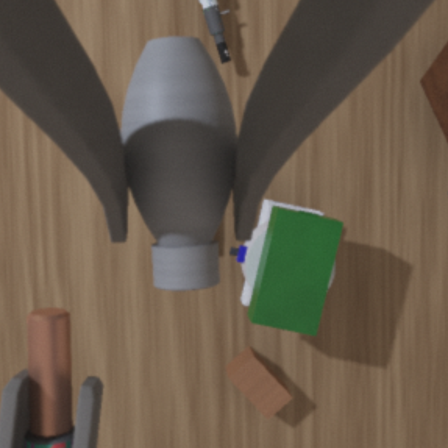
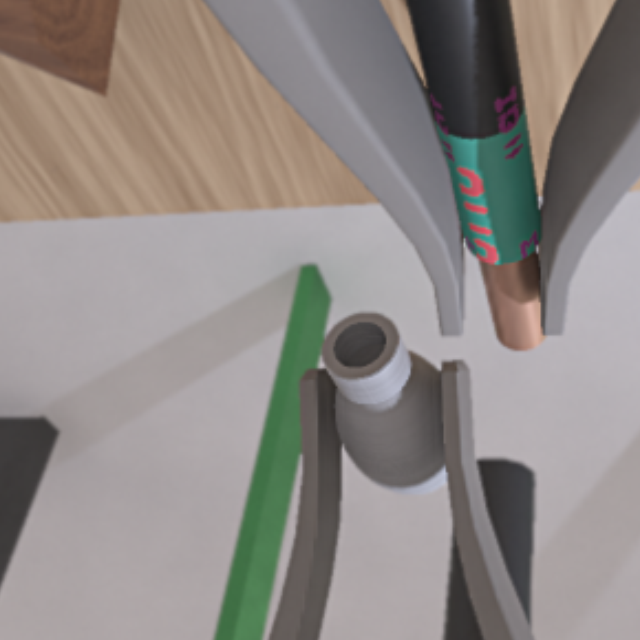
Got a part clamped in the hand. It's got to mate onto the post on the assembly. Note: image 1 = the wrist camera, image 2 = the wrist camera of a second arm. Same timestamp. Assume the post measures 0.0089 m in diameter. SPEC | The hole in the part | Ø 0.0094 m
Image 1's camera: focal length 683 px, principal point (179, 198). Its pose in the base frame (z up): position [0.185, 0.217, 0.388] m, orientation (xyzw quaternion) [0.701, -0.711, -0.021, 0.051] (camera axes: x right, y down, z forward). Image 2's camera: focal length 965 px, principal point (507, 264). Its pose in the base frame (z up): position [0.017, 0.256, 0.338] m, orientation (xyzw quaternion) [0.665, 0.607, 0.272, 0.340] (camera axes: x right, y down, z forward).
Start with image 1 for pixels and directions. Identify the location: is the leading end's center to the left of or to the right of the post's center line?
Right
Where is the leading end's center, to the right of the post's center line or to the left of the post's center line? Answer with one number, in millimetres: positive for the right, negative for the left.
+28.9
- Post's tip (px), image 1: (48, 311)
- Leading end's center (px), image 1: (187, 284)
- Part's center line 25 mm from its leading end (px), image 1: (180, 165)
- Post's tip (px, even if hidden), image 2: (522, 330)
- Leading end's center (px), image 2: (359, 344)
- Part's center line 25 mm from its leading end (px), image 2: (396, 412)
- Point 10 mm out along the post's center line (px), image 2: (528, 361)
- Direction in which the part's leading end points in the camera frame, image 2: [-0.16, -0.59, -0.79]
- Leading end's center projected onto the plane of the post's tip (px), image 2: (352, 329)
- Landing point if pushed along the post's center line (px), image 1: (187, 307)
